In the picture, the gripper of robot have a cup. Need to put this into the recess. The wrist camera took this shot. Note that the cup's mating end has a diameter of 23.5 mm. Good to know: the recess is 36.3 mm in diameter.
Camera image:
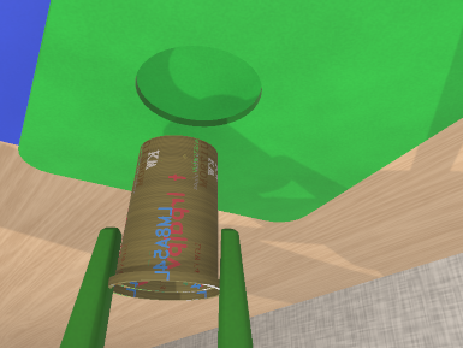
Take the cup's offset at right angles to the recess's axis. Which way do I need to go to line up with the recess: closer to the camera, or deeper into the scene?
Closer to the camera.
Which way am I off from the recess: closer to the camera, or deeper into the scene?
Deeper into the scene.
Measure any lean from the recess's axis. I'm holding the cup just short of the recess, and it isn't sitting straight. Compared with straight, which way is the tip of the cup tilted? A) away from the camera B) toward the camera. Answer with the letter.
B
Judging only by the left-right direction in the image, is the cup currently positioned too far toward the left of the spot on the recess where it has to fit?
Yes
